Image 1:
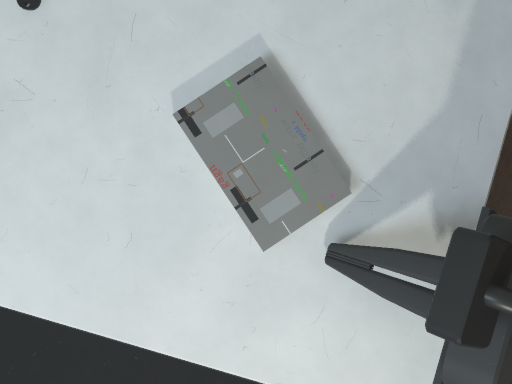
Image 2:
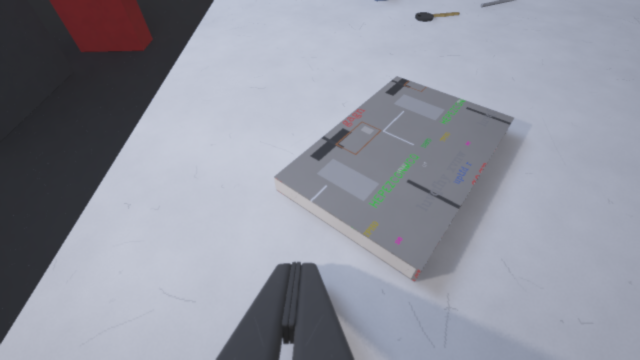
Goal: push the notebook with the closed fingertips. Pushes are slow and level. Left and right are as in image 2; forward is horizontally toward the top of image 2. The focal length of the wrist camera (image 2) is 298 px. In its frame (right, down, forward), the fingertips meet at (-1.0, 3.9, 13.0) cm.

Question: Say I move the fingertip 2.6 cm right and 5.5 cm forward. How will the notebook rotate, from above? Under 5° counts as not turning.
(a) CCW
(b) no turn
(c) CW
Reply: c

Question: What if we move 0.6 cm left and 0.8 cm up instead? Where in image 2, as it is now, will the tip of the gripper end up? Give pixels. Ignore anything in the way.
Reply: (280, 261)

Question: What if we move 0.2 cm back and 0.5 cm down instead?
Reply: (297, 279)

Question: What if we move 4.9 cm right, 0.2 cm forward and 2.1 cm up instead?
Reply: (419, 240)

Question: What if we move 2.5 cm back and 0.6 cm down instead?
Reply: (294, 336)

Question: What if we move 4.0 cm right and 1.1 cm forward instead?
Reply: (385, 246)

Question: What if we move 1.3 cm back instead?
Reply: (295, 298)
